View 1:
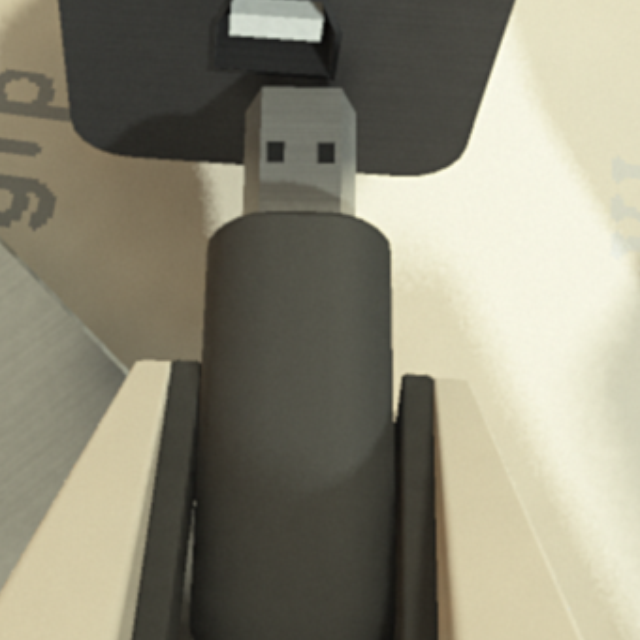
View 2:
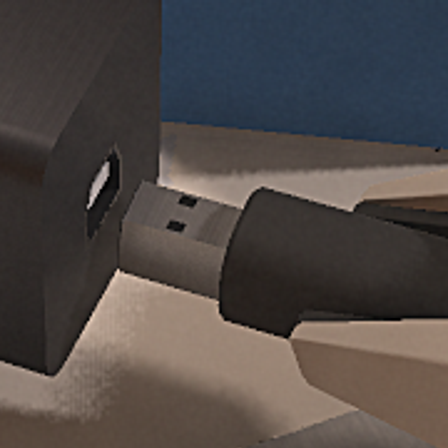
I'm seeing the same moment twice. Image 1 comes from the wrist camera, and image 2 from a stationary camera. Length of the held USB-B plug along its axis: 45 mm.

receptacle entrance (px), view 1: (275, 36)
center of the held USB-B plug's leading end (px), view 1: (300, 115)
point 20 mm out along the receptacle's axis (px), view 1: (260, 282)
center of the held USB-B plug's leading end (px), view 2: (130, 221)
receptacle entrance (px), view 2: (102, 191)
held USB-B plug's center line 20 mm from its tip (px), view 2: (311, 273)
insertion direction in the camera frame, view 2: [-0.90, -0.31, 0.30]
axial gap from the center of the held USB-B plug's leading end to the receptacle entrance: 2 mm
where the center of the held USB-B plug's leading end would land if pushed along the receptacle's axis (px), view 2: (112, 216)
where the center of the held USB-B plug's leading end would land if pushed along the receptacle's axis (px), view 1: (301, 92)

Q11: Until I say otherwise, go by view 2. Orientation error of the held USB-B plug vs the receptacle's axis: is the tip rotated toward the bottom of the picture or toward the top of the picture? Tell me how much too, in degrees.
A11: 0°

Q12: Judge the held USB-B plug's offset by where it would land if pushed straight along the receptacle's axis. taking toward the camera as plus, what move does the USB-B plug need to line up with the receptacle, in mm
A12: +6 mm

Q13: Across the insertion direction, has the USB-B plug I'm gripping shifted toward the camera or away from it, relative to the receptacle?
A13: It has shifted away from the camera.

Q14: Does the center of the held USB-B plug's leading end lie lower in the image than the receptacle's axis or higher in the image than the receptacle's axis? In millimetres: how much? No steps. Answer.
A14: 2 mm lower

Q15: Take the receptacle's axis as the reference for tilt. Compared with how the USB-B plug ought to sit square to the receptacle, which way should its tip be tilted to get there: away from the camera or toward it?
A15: Away from the camera

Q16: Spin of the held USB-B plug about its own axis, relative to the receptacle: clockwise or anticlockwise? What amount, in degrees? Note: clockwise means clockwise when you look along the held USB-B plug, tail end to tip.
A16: 3° anticlockwise

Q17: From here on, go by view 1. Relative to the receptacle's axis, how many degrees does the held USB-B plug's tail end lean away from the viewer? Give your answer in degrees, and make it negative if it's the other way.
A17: +1

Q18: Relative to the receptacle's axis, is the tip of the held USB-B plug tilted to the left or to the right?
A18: left

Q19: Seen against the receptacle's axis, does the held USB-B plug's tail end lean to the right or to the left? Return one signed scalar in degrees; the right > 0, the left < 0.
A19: +2

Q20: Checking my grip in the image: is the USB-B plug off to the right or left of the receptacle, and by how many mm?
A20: Right, 2 mm
